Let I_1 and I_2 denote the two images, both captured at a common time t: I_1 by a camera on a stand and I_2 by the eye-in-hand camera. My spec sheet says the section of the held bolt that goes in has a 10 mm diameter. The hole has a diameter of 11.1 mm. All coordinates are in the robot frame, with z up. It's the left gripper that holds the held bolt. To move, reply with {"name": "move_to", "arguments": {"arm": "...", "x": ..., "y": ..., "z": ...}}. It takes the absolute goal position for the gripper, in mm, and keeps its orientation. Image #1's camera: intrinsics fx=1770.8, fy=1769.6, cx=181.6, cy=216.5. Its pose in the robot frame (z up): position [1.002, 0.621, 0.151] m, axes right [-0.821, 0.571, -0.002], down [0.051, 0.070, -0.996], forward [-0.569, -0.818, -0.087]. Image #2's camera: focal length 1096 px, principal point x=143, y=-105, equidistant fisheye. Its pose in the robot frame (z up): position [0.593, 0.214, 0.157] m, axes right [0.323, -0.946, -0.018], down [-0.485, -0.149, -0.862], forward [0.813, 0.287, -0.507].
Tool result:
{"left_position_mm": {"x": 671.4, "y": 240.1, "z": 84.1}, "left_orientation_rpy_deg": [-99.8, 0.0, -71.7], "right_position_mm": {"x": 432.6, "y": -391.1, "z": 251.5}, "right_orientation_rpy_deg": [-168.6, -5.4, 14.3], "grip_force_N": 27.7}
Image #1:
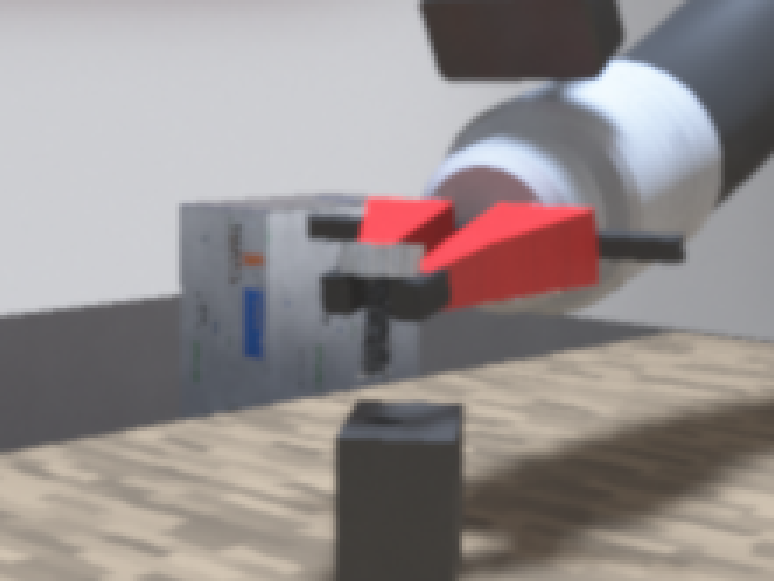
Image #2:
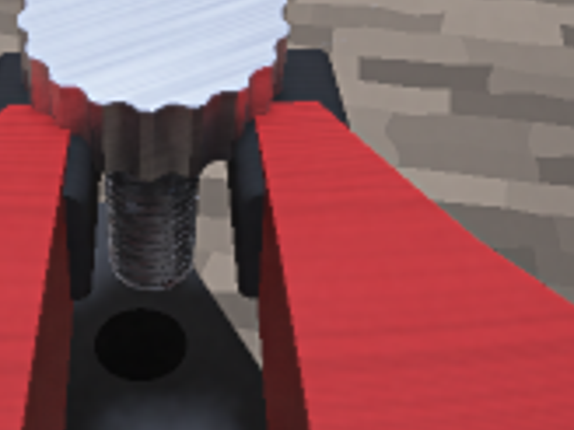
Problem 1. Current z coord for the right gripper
251.5
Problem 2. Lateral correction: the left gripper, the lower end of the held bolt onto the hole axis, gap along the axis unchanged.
{"name": "move_to", "arguments": {"arm": "left", "x": 668.4, "y": 240.6, "z": 84.1}}
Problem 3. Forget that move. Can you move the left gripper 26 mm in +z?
{"name": "move_to", "arguments": {"arm": "left", "x": 671.4, "y": 240.1, "z": 110.1}}
